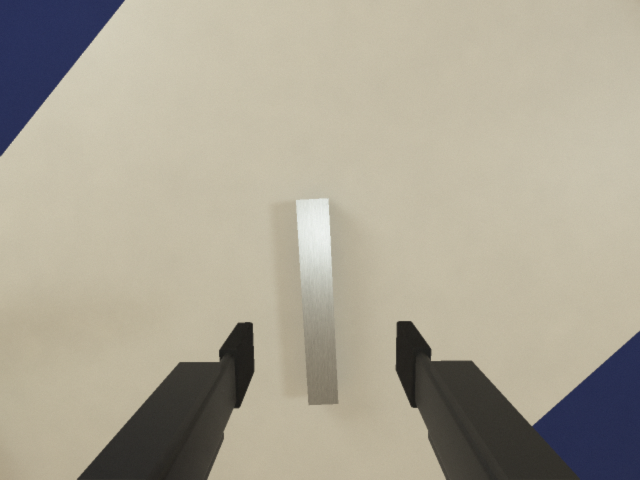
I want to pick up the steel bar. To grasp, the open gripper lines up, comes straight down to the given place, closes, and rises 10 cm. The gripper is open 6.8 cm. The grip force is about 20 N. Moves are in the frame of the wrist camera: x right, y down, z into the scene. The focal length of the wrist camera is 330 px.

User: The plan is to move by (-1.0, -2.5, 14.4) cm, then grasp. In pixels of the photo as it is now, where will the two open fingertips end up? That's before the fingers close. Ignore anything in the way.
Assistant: (274, 268) and (348, 268)

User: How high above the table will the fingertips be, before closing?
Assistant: 3.2 cm

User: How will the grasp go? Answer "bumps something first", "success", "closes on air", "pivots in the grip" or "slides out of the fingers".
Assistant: closes on air

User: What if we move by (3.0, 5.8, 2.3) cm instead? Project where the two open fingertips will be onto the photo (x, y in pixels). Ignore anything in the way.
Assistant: (316, 439) and (440, 439)

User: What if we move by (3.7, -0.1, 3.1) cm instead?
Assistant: (328, 327) and (448, 326)

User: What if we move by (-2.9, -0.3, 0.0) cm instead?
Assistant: (193, 341) and (334, 340)

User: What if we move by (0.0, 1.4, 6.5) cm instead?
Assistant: (273, 336) and (373, 336)

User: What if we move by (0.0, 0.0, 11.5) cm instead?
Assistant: (281, 302) and (363, 301)

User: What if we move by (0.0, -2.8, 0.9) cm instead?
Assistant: (257, 285) and (391, 284)

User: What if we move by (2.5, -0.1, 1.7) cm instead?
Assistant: (306, 334) and (434, 333)

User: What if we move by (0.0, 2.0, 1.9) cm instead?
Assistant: (260, 372) and (387, 372)
